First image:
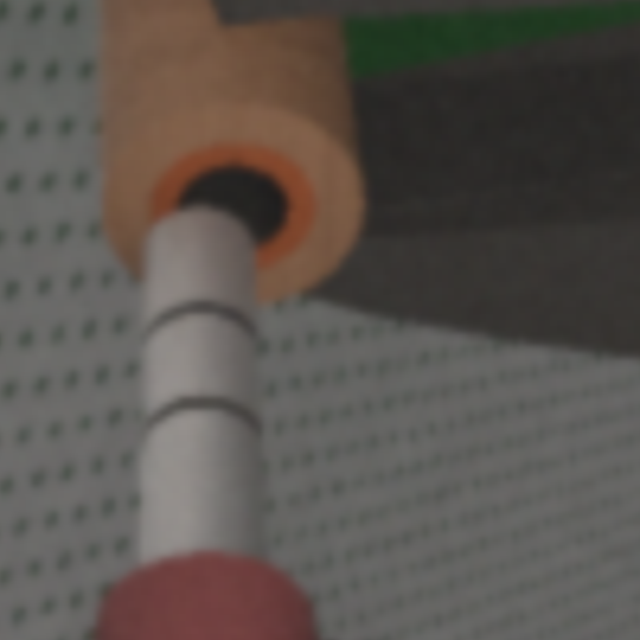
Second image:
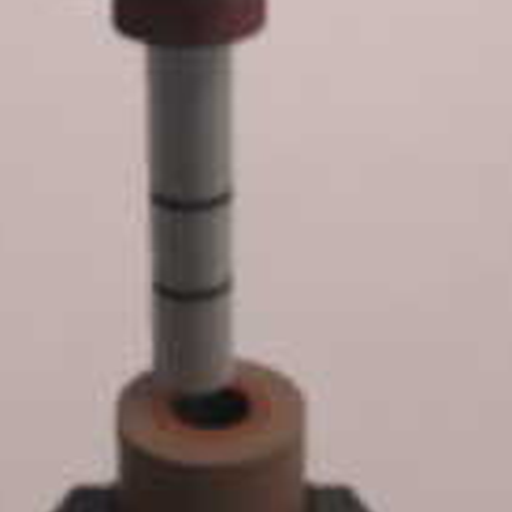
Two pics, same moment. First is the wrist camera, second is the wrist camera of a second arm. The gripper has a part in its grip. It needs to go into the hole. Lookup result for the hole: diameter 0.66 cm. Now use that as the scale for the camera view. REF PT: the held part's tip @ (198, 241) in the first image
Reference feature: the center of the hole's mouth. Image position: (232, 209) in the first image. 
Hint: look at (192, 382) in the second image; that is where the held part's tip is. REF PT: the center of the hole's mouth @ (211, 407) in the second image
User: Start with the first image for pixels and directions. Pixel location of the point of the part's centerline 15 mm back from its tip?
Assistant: (202, 420)
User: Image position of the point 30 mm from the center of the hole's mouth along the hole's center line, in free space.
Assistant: (258, 591)
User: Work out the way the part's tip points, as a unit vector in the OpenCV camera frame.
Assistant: [-0.01, -0.62, 0.78]
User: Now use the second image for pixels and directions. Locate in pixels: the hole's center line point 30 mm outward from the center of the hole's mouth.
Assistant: (210, 49)
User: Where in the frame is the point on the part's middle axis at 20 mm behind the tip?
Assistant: (190, 150)
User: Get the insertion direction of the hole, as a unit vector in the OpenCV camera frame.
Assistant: [0.00, 0.88, 0.47]
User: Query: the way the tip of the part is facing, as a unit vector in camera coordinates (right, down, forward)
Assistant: [0.00, 0.89, 0.45]
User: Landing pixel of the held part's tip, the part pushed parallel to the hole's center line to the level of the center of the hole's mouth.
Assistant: (192, 393)
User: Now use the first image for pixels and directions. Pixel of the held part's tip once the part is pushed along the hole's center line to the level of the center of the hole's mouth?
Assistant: (198, 229)
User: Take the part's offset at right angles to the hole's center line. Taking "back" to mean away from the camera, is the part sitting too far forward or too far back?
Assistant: too far back
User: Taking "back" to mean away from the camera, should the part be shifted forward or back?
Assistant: forward
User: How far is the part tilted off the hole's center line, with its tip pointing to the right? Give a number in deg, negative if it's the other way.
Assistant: +1
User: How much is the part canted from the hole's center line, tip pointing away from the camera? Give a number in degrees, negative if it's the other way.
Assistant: 0
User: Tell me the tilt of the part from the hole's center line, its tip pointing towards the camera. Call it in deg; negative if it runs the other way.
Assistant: 0
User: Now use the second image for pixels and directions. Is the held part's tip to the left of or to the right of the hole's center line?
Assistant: Left
